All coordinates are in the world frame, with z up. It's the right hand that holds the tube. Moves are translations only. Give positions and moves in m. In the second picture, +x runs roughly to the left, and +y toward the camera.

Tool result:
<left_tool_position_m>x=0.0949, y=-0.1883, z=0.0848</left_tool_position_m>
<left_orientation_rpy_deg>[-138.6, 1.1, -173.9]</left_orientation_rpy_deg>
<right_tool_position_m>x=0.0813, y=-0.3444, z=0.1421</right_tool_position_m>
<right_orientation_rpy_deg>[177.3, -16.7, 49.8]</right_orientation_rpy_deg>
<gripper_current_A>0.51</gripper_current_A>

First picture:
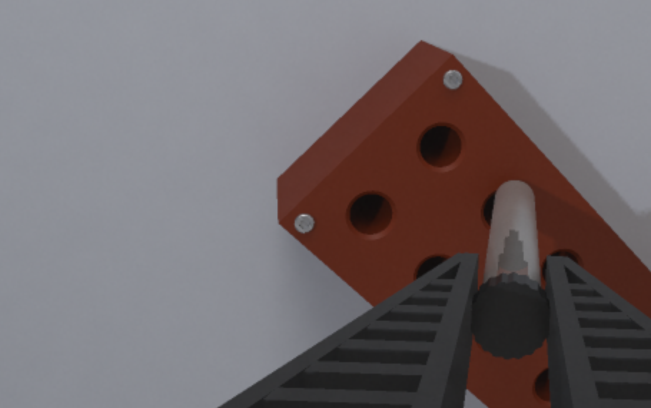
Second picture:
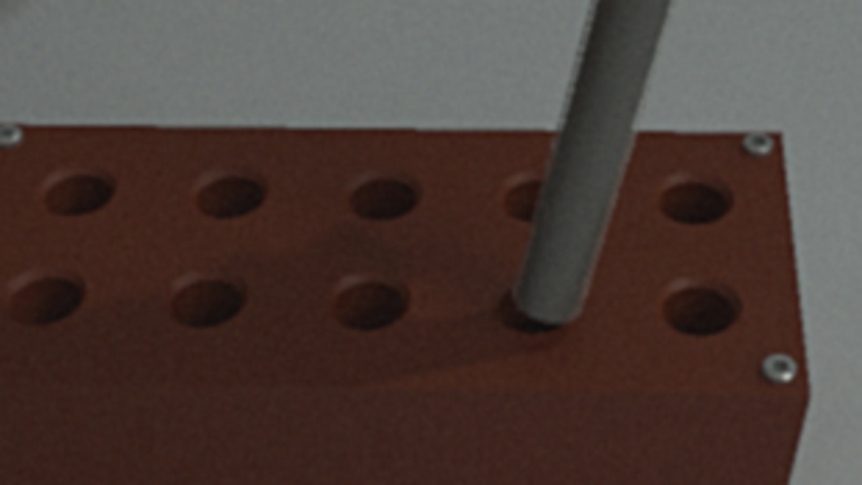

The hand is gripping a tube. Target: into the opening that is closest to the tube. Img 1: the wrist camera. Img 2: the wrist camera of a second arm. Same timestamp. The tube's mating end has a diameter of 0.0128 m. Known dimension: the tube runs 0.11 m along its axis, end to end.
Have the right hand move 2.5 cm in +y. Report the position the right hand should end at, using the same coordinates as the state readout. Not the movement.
x=0.0813, y=-0.3194, z=0.1421

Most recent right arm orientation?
[177.3, -16.7, 49.8]
